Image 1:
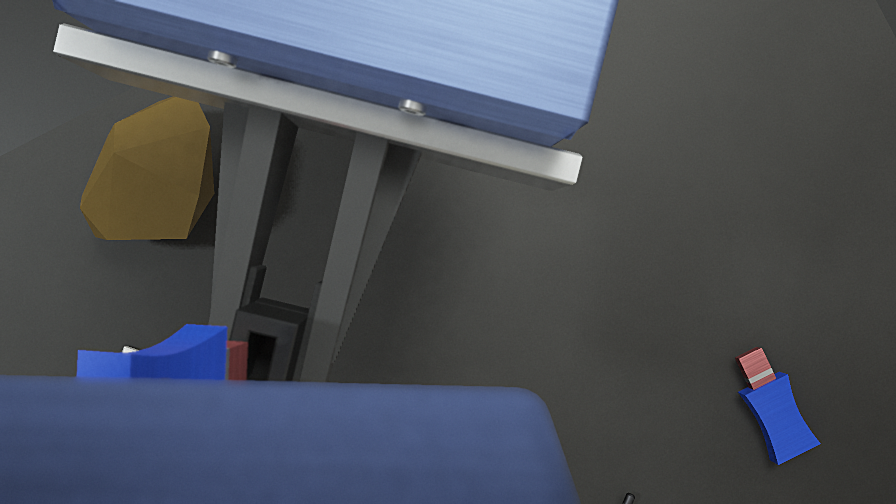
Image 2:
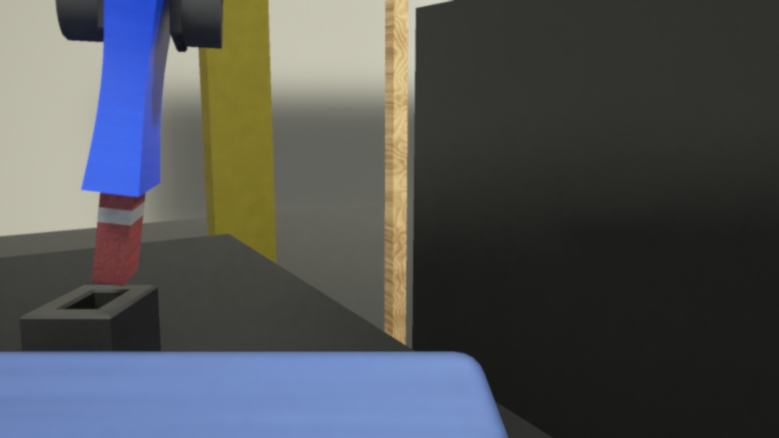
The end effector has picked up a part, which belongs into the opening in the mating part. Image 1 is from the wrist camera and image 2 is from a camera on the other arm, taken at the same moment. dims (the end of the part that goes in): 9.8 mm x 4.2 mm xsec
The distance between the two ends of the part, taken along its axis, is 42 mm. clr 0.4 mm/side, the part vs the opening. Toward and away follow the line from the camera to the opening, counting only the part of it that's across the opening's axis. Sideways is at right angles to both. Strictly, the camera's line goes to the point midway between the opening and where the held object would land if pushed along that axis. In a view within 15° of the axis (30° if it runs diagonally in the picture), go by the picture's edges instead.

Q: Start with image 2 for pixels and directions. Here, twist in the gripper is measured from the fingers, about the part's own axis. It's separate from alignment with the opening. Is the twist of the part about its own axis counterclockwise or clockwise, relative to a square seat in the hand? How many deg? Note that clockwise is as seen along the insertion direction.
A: Clockwise, 1 degree
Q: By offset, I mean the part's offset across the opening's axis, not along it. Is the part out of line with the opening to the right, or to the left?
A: right
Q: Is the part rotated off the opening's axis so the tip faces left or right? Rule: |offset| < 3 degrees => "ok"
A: Left
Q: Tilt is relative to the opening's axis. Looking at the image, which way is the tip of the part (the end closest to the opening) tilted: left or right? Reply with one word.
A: left
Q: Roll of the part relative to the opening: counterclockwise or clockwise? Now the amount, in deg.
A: Counterclockwise, 11 degrees
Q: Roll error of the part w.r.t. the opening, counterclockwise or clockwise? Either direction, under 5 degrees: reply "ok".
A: Counterclockwise
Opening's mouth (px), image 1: (256, 363)
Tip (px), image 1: (236, 368)
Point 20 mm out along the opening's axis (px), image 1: (227, 387)
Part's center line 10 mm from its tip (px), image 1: (212, 378)
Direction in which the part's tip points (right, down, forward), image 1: [0.11, -0.01, 0.99]
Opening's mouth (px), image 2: (94, 298)
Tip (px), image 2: (116, 276)
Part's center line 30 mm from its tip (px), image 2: (136, 62)
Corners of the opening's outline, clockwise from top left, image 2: (58, 308), (94, 289), (127, 289), (95, 308)
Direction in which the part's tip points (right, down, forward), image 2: [-0.15, 0.98, 0.13]
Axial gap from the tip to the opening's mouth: 3.0 mm
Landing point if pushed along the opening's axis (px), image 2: (117, 297)
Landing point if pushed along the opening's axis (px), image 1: (240, 364)
